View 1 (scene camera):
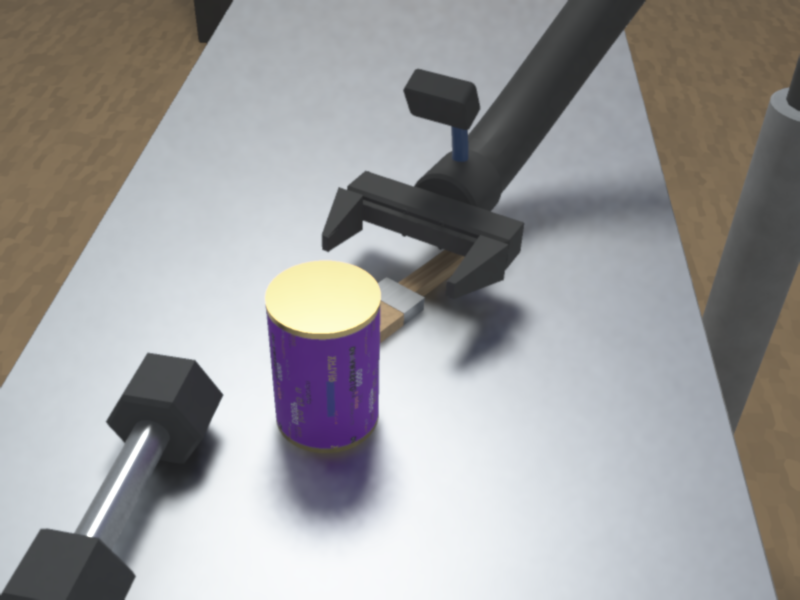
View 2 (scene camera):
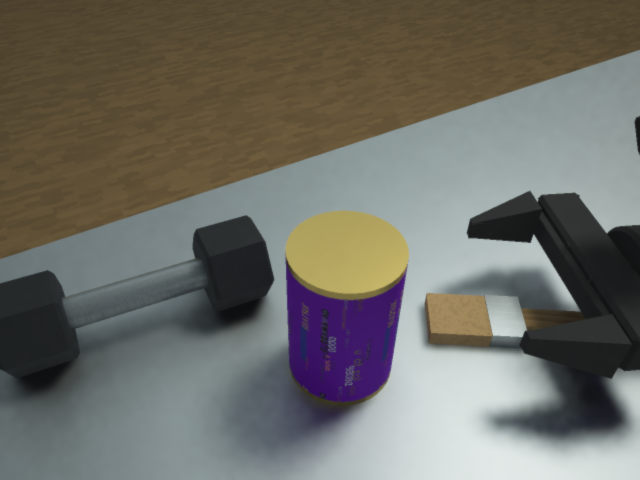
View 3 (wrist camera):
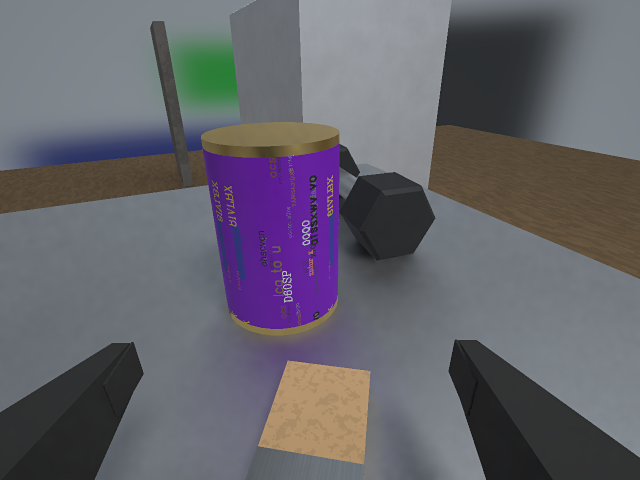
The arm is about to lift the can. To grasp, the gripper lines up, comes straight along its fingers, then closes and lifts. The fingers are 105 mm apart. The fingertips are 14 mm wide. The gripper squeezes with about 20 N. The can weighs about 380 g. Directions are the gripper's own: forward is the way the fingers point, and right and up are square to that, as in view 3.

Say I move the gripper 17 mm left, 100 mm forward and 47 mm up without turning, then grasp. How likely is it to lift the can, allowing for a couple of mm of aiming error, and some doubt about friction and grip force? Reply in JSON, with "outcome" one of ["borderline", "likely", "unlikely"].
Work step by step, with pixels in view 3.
Open fingertips: (172, 151) and (371, 149)
Their height above the table: 102 mm
Way in: clear.
The fingers overlap it by 27 mm from their tips.
Width at the pads: 70 mm
Once gripped, the pads press on it about 20° from head-on.
Weight: about 380 g
Center of mass: (278, 224)
The pads can hold that.
Answer: {"outcome": "likely"}

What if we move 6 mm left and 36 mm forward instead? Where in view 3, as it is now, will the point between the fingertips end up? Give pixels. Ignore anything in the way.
(286, 294)

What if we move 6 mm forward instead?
(295, 343)
